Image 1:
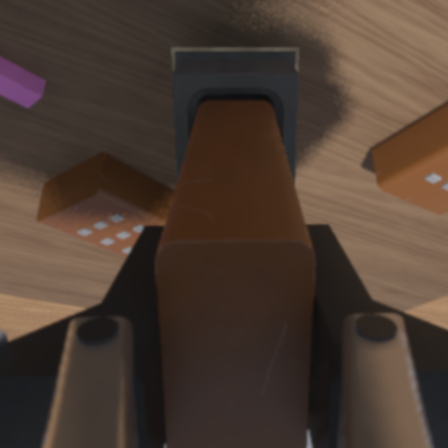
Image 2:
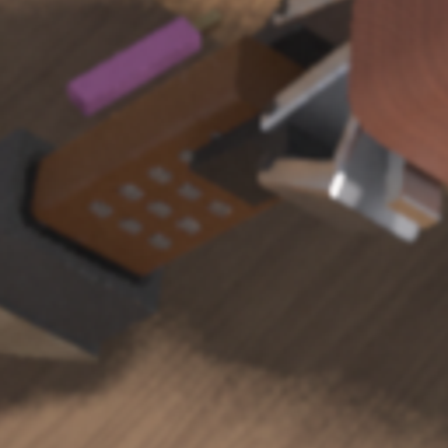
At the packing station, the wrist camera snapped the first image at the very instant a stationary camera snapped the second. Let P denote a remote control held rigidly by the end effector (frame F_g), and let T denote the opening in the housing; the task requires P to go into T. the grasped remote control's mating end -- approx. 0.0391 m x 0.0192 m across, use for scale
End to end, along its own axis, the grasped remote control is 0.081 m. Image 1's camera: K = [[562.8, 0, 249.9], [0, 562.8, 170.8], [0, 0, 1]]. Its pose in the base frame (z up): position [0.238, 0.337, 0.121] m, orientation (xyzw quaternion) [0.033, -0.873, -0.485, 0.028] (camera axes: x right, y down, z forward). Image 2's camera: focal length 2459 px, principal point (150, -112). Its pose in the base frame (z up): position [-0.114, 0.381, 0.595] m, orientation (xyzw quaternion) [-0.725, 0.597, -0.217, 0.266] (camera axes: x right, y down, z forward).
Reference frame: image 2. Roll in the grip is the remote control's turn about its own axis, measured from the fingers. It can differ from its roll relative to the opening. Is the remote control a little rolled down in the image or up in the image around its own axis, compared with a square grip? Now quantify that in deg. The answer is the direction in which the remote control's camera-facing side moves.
0.0 degrees
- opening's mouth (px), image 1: (236, 170)
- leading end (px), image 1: (236, 173)
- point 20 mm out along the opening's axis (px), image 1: (236, 198)
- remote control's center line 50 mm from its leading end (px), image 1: (236, 263)
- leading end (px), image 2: (95, 216)
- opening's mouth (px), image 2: (89, 219)
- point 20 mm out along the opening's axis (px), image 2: (136, 192)
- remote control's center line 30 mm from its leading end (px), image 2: (166, 175)
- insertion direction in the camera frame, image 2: [-0.63, 0.44, 0.64]
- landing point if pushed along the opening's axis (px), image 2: (89, 219)
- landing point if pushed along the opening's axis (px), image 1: (236, 170)
